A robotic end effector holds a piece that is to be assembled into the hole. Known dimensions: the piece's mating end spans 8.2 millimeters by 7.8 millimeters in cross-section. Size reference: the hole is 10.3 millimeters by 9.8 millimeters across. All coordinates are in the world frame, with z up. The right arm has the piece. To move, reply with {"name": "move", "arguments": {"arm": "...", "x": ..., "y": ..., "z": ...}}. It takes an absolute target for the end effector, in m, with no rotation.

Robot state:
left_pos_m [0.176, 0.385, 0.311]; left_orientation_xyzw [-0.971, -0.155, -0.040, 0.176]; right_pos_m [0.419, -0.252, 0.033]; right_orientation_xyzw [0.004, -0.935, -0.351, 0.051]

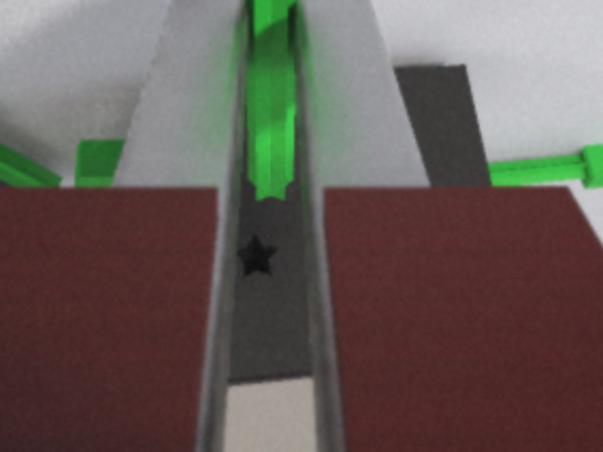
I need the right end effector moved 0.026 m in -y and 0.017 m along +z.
{"name": "move", "arguments": {"arm": "right", "x": 0.419, "y": -0.278, "z": 0.050}}
